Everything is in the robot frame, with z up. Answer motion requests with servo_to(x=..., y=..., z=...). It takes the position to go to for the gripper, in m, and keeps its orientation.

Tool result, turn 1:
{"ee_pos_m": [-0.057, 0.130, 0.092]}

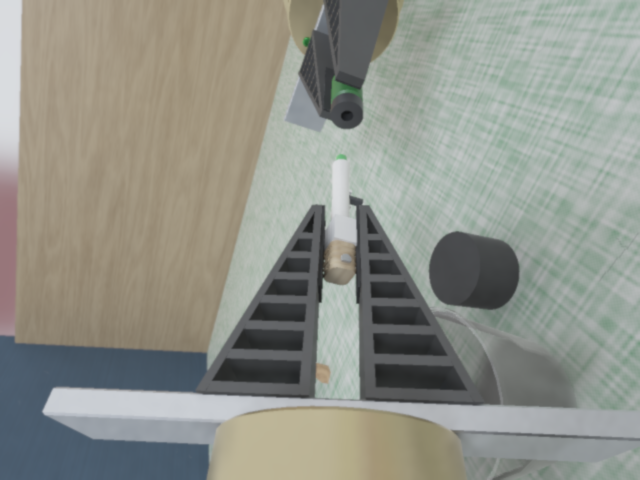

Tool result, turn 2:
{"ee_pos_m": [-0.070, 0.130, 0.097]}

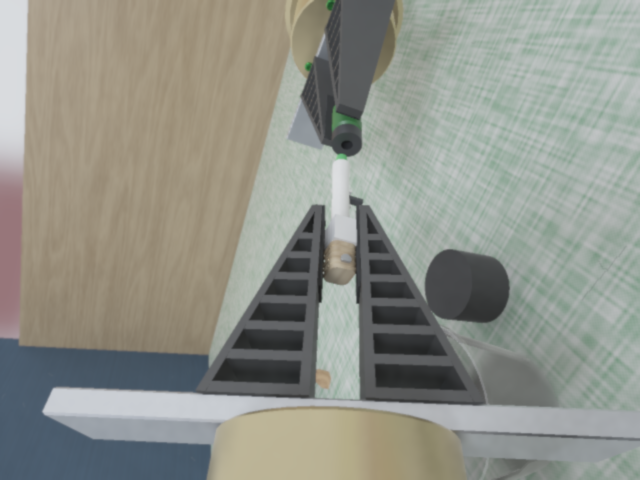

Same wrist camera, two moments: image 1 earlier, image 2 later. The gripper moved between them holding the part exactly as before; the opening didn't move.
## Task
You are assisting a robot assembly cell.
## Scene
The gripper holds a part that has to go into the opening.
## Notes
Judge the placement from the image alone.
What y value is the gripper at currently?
0.130

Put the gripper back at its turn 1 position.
servo_to(x=-0.057, y=0.130, z=0.092)

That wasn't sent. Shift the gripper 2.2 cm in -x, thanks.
servo_to(x=-0.092, y=0.130, z=0.097)
